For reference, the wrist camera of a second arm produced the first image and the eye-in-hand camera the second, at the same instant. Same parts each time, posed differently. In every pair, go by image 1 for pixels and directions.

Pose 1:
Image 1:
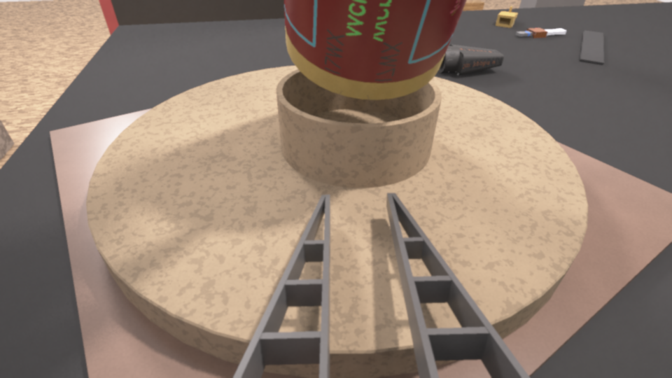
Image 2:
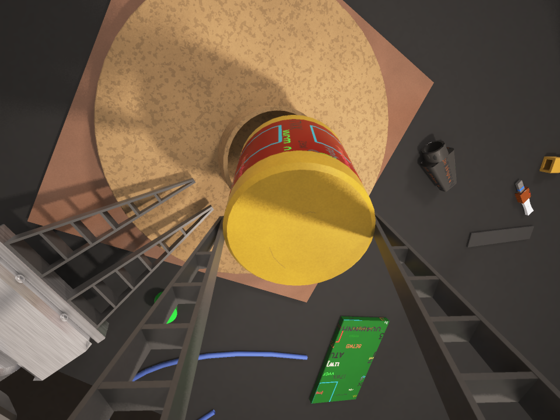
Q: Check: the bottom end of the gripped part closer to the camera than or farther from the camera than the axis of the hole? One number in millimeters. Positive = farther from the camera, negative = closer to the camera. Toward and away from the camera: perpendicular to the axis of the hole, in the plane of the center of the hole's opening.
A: 4
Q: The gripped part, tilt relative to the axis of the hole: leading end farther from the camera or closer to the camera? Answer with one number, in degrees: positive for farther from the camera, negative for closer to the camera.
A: 21
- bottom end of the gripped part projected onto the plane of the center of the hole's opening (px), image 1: (361, 84)

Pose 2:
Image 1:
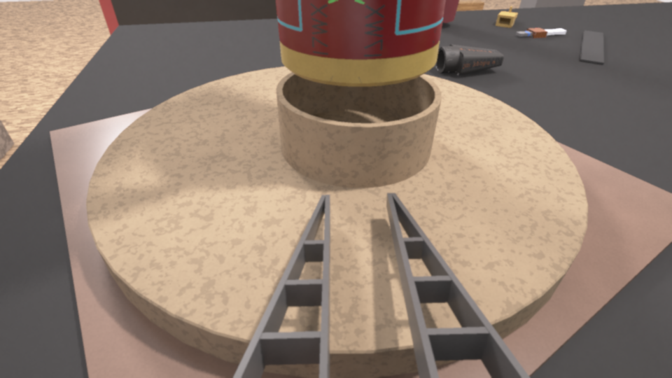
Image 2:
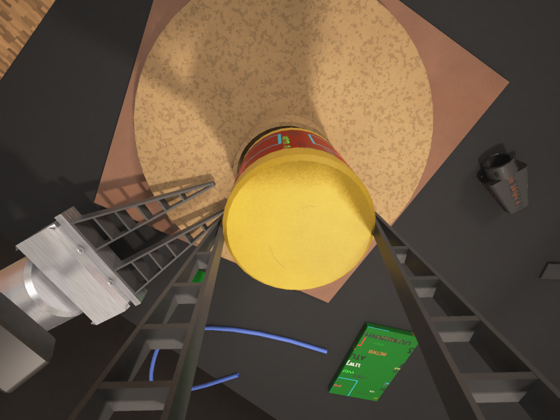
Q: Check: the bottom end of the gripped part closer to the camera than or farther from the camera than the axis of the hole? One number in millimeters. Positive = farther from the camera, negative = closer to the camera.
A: 3
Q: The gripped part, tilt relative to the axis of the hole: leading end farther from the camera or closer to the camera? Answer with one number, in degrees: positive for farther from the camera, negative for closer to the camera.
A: -1
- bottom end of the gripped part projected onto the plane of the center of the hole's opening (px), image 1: (356, 85)

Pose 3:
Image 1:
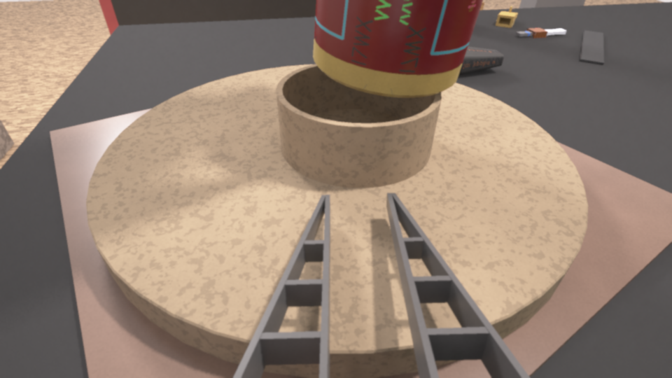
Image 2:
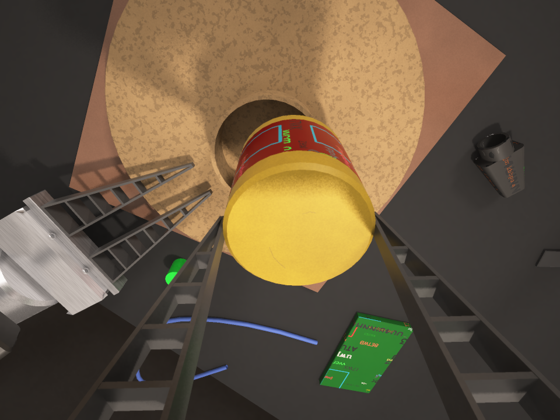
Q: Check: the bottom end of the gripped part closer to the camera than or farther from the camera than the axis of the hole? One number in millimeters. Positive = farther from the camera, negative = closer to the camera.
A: 12
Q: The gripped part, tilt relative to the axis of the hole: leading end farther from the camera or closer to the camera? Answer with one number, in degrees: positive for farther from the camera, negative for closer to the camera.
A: 2
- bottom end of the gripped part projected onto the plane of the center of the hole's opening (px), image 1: (383, 78)
